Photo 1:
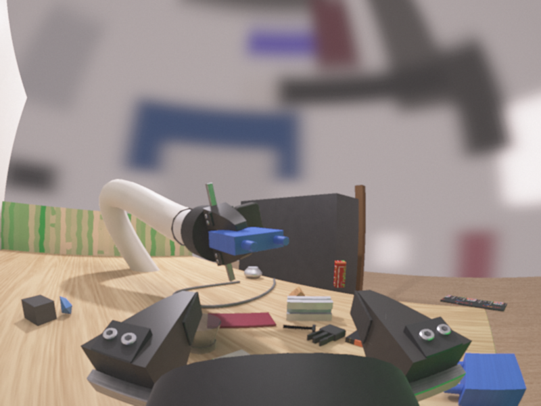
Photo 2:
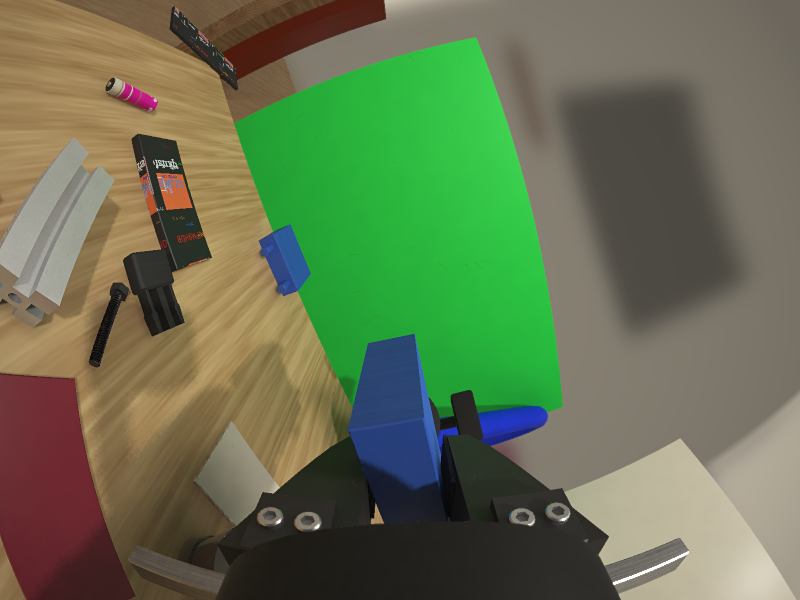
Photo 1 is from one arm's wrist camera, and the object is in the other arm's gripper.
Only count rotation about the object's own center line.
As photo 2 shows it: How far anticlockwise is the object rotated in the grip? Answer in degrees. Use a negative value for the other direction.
12
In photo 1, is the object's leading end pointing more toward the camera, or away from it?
toward
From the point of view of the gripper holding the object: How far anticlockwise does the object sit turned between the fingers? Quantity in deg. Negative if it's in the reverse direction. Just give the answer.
12
